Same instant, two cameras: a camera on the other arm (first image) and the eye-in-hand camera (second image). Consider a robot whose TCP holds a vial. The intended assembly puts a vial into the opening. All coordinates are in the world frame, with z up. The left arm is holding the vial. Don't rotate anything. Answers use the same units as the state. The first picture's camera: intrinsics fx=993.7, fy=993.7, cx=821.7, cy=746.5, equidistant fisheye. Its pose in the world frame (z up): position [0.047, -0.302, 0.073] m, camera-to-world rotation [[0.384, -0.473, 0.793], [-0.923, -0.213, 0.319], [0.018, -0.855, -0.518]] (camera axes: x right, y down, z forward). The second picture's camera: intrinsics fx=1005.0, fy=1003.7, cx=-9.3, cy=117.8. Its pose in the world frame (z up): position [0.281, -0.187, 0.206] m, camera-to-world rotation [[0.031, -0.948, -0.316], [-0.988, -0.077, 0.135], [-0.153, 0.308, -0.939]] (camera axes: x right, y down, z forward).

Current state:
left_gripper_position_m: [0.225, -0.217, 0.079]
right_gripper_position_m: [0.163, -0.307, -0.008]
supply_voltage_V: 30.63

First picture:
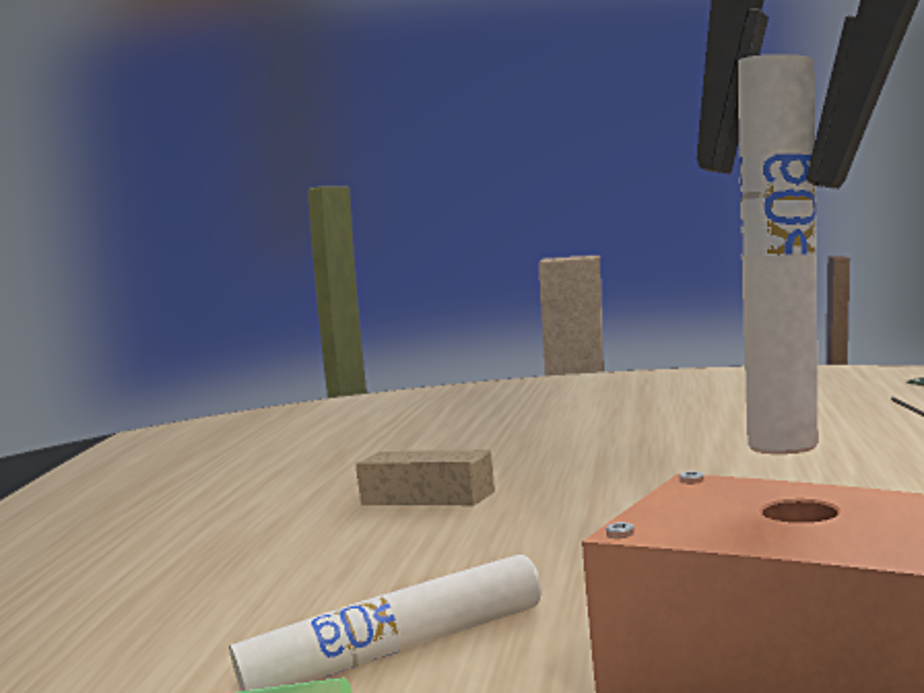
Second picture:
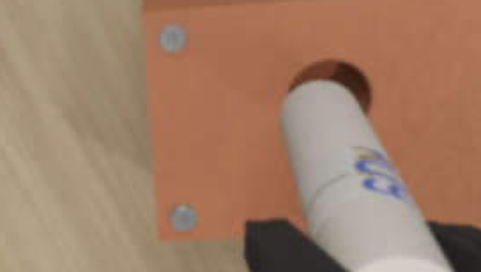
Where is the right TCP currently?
[0.163, -0.307, -0.008]

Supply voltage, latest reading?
30.63 V
